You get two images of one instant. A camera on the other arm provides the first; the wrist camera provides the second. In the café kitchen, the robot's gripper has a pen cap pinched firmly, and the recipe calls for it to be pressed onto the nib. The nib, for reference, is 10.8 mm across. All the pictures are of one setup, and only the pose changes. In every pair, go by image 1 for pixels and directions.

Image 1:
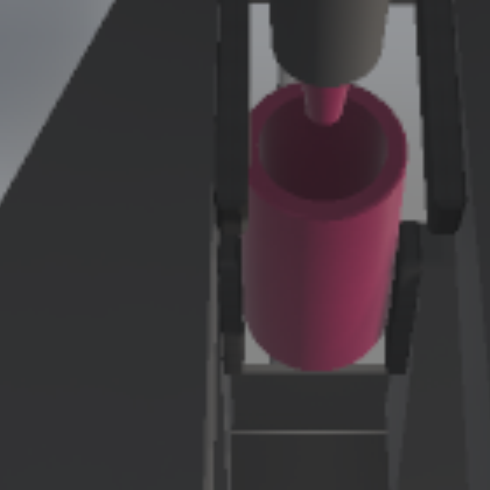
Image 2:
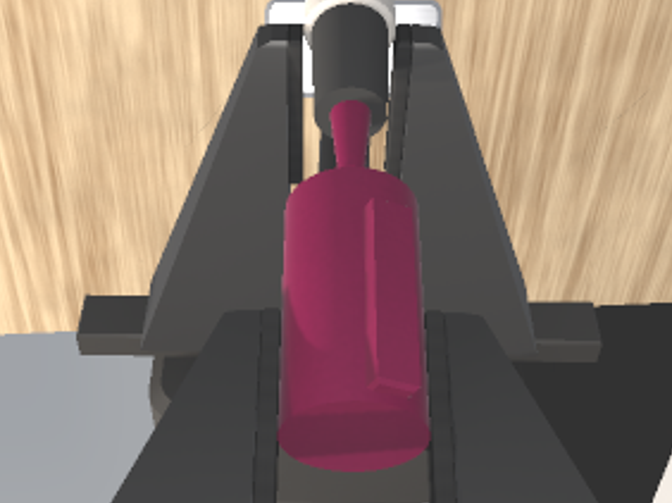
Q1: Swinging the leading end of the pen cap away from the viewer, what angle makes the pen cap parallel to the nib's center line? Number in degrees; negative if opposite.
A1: 0
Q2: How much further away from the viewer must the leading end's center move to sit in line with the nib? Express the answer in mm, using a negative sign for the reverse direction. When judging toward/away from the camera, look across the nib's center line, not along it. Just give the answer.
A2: 0.0
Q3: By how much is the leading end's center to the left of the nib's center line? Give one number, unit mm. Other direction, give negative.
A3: 0.0
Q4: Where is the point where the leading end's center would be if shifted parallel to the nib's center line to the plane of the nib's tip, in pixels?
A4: (324, 110)
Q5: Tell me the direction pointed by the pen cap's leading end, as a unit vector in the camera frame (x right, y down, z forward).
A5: [0.00, -0.64, -0.76]

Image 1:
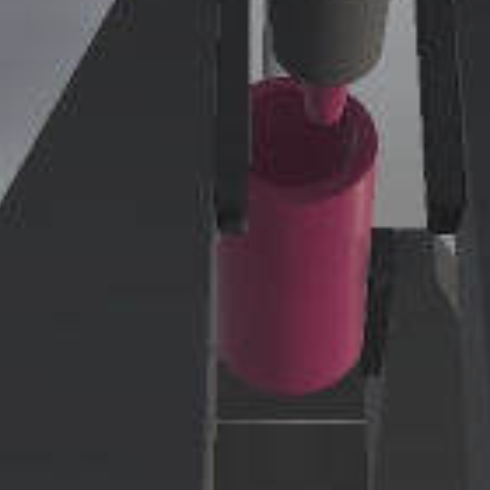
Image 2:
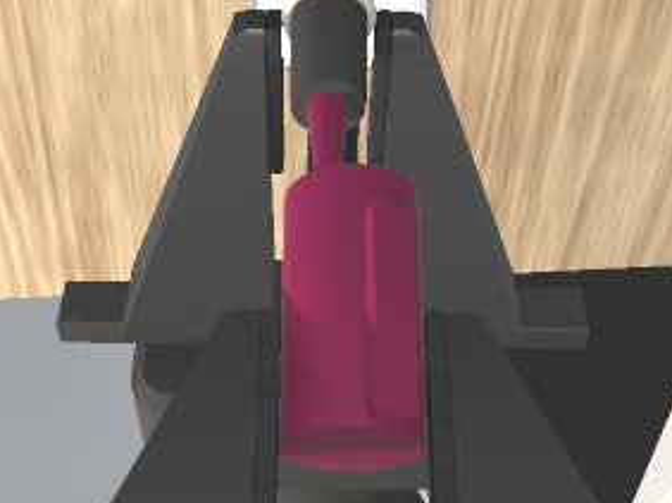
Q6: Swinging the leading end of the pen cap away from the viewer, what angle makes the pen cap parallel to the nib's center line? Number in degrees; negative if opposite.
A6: -7
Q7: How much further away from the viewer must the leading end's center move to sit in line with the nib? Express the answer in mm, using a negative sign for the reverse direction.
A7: 0.0
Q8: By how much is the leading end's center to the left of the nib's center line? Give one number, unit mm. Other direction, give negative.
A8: 2.9
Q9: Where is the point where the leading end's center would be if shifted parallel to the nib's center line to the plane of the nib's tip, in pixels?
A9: (292, 109)
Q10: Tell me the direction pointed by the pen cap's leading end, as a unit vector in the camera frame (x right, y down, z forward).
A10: [0.00, -0.74, -0.68]

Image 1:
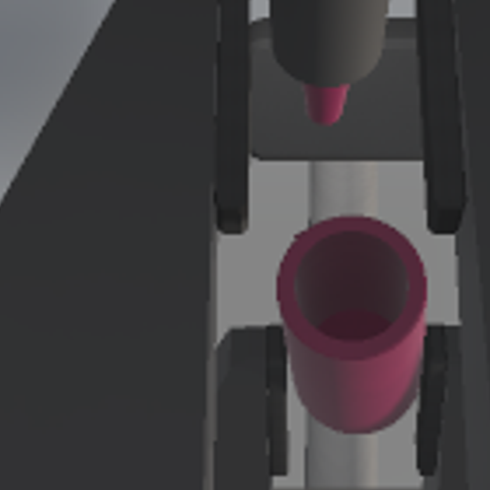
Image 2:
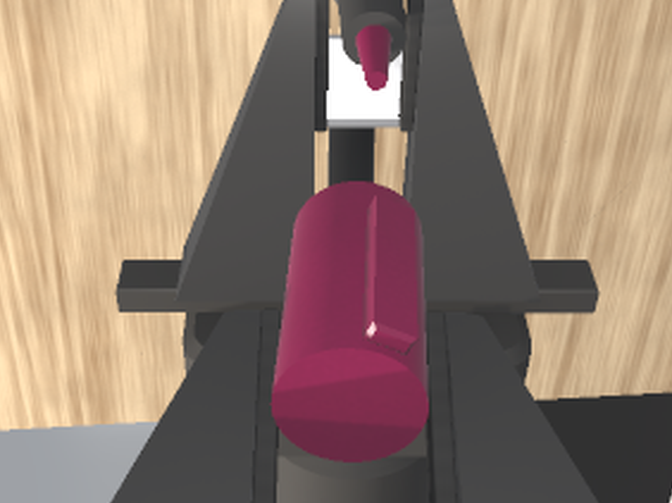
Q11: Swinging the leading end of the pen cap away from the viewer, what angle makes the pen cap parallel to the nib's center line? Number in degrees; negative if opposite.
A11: 10
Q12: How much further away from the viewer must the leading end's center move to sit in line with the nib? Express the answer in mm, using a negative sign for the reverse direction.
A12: 1.0
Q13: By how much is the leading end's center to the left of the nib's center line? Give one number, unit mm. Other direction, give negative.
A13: -3.8
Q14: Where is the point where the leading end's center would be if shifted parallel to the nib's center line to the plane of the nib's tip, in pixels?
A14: (364, 121)
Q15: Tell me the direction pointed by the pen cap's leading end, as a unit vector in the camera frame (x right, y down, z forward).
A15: [-0.06, -0.51, -0.86]

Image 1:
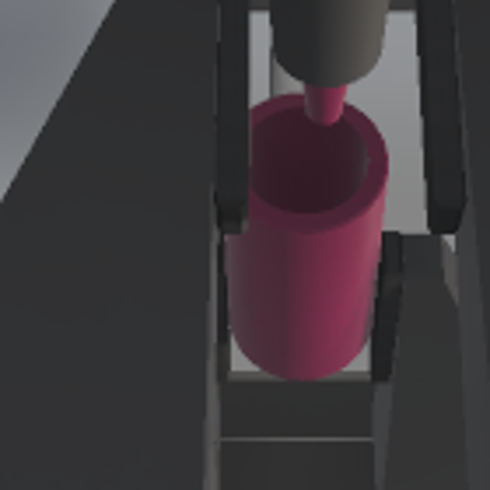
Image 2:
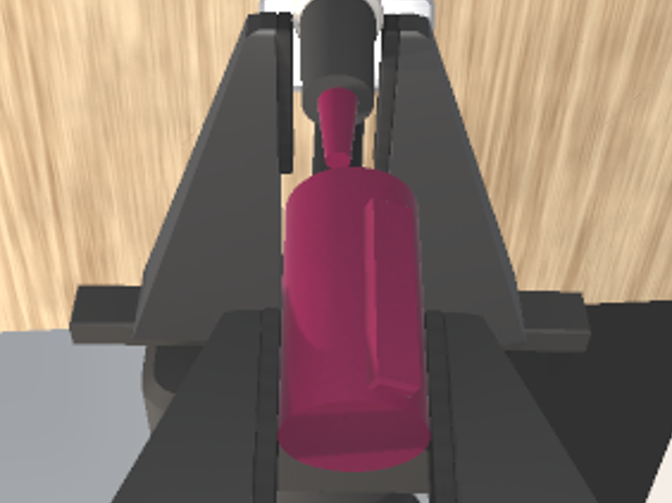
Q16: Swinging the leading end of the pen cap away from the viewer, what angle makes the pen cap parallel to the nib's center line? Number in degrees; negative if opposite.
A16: 0
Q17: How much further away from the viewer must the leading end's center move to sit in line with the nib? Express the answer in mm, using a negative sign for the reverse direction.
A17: 0.0
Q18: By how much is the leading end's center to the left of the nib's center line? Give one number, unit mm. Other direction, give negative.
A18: 1.7
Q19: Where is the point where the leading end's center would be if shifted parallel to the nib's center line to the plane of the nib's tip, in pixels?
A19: (306, 109)
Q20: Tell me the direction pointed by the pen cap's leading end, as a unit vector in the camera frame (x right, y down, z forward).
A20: [0.00, -0.64, -0.76]
